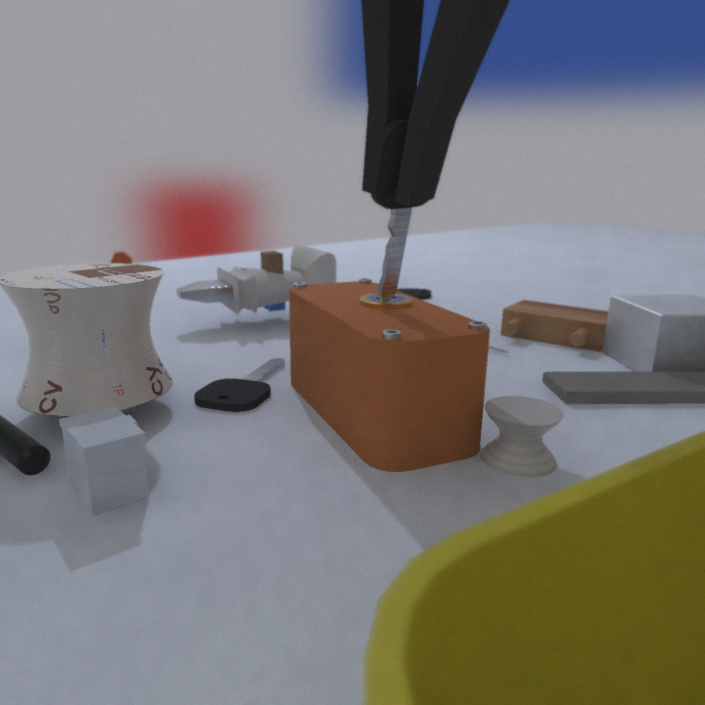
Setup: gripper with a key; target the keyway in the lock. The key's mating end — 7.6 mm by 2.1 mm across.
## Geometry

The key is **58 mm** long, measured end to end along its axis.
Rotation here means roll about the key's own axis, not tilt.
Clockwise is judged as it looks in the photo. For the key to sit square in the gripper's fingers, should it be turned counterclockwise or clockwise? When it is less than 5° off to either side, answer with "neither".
Counterclockwise
